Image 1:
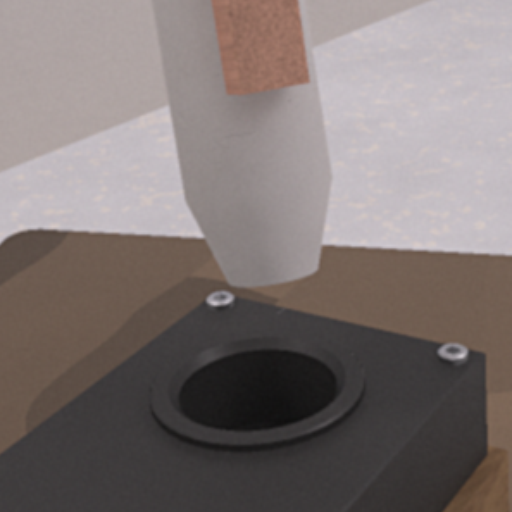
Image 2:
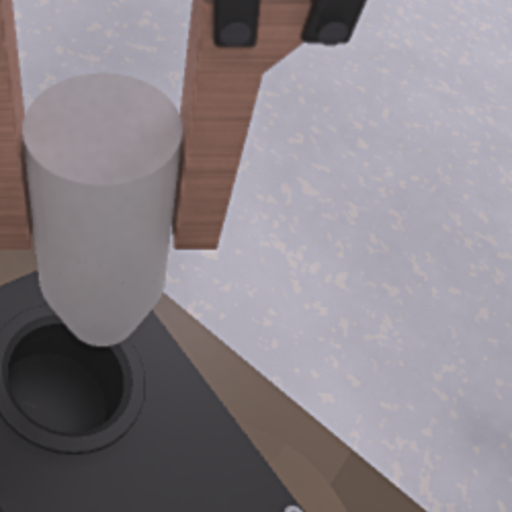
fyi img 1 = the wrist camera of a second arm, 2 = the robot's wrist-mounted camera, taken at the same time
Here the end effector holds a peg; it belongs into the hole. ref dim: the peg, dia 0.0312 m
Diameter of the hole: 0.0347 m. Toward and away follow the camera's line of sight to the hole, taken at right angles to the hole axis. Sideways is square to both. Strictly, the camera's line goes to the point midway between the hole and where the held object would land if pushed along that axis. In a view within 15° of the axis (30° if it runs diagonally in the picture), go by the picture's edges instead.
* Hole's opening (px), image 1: (257, 381)
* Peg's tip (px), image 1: (273, 275)
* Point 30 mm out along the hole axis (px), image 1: (245, 257)
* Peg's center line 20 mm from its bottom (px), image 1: (258, 182)
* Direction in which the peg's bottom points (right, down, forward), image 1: [0.15, 0.98, 0.09]
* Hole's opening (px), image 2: (68, 372)
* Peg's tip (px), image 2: (102, 315)
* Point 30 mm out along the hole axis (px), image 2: (96, 321)
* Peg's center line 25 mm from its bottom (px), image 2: (102, 259)
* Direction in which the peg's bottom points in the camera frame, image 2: [0.00, 0.61, 0.79]
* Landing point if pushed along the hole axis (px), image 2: (78, 359)
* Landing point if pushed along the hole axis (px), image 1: (282, 381)

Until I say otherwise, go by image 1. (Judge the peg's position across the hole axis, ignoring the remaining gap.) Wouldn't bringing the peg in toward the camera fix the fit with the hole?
No

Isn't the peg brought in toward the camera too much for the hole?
Yes

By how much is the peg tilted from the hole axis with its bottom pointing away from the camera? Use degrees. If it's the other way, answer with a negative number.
-15

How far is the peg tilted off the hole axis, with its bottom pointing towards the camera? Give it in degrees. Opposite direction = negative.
15

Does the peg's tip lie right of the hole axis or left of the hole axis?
Right

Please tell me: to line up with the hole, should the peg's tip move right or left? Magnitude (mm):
5.4 mm left

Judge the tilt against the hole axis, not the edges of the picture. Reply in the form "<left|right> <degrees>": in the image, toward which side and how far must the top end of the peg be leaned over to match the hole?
right 4
